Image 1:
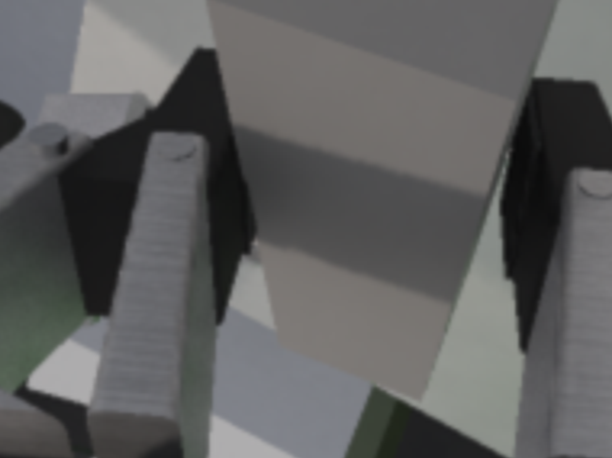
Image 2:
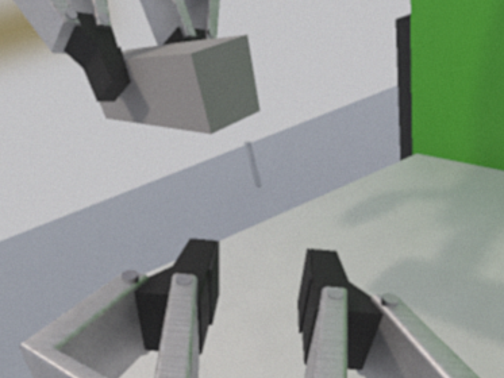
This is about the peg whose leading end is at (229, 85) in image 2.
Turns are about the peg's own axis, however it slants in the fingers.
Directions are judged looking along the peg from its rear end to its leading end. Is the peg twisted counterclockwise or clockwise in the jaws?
clockwise
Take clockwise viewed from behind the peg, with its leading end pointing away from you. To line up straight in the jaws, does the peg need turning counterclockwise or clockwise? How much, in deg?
16 deg counterclockwise
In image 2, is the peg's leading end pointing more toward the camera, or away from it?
toward
